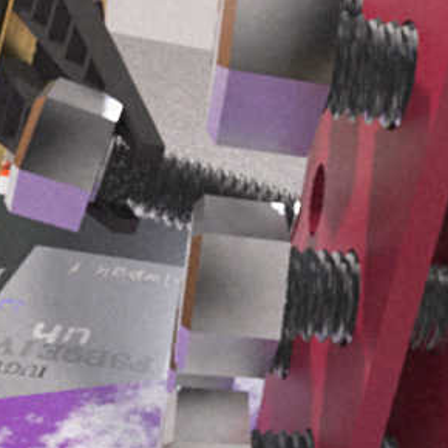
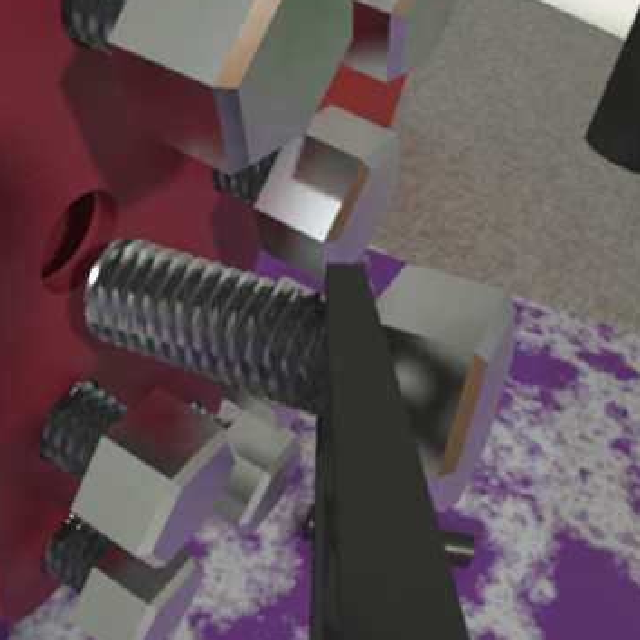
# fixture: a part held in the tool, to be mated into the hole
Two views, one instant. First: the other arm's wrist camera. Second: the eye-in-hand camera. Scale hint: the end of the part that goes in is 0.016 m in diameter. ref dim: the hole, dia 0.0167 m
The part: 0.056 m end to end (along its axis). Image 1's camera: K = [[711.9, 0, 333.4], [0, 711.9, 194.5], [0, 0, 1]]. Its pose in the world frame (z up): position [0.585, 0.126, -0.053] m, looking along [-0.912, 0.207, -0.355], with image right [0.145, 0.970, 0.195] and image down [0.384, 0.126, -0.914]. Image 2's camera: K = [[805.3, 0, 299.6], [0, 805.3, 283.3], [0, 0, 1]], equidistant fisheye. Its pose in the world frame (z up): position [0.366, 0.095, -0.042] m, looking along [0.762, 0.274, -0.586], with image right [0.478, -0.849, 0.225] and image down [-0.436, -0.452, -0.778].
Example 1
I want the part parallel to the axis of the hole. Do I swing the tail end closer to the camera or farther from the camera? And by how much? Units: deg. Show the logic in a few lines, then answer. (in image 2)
If it were straight, the part would be seen about 63° from end-on
It's seen about 55° from end-on
Its tail end leans 63 - 55 = 8° closer to the camera, so its leading end points farther from the camera
Final answer: 8 degrees farther
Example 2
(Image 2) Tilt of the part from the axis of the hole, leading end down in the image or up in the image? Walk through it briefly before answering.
Leading end at (114, 287)
50 mm back along its center line: (438, 392)
If it were straight, that would be at (415, 460)
The difference has a component of 69.2 px up in the image
At about 7.85 px/mm, that's 69.2 / 7.85 = 8.8 mm
Its tail end leans asin(8.8 / 50) = 10° that way, so its leading end points down in the image
Final answer: down
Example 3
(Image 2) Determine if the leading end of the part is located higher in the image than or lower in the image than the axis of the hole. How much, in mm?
3.1 mm lower
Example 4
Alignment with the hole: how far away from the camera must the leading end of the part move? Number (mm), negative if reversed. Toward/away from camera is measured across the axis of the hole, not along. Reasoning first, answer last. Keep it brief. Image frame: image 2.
Image 2: leading end at (114, 287), hole at (80, 242)
Image 1: leading end at (288, 226), hole at (316, 199)
Let g be the gap along the axis, d the offset away from image 2's camera, and s the offset downward in image 2
s ≈ 3.1 mm
In image 2 it looks 7.7 mm out along the axis: 0.86 g + 0.52 d - 0.01 s = 7.7
In image 1 it looks 6.7 mm across the axis (down is positive): 0.91 d + 0.41 s = 6.7
Solving: g = 5.4 mm, d = 6.0 mm
Final answer: -6.0
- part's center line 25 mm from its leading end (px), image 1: (179, 191)
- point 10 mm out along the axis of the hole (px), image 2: (133, 273)
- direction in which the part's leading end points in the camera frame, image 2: [-0.89, -0.26, 0.38]
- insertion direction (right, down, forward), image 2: [-0.85, -0.45, 0.27]
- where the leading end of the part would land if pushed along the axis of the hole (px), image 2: (87, 270)
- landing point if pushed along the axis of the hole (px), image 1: (312, 229)
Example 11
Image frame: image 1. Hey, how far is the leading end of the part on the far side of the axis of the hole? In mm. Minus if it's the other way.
0.5
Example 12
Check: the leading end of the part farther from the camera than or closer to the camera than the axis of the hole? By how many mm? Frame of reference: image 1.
0.5 mm farther
